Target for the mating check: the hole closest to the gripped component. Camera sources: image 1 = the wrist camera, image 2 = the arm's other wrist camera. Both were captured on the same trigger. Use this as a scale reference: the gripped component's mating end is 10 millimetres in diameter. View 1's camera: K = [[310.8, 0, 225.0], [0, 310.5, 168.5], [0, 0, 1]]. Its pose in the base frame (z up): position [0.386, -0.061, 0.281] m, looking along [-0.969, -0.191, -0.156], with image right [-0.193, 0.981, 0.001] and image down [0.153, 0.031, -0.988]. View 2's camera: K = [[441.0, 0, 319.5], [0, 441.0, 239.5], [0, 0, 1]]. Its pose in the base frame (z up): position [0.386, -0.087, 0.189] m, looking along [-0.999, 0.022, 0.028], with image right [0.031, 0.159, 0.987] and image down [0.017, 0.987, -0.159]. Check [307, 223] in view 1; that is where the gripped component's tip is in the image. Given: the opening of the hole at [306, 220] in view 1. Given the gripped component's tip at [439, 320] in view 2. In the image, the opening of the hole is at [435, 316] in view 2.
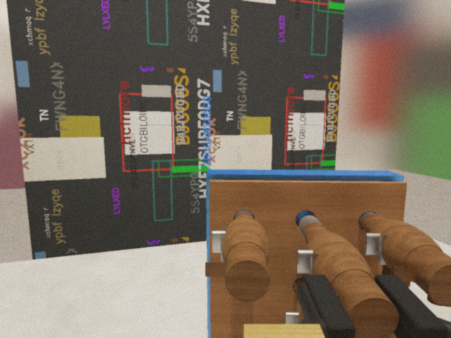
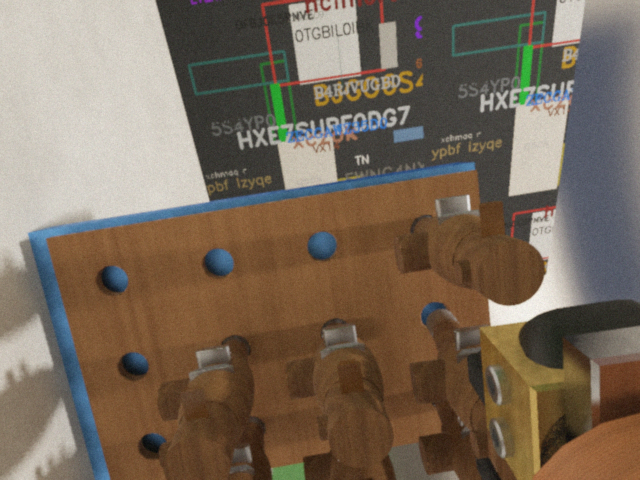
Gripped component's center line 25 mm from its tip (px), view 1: [323, 246]
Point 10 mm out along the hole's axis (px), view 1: [310, 227]
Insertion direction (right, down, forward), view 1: [0.04, -0.16, 0.99]
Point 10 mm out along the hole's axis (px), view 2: [444, 326]
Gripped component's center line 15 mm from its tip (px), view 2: [451, 338]
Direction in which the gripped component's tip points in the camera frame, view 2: [0.00, -0.22, 0.98]
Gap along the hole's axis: 4 mm
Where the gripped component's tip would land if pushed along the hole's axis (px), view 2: [435, 316]
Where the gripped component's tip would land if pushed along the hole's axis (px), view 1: [306, 220]

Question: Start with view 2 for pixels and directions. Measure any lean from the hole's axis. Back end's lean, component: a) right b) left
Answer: b

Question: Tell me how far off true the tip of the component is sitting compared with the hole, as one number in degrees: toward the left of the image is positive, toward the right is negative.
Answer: -3°

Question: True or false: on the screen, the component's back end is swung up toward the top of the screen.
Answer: False

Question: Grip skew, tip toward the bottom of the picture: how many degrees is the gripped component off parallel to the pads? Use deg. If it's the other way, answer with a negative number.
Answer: 0

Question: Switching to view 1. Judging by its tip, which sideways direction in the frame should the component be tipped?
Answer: Right
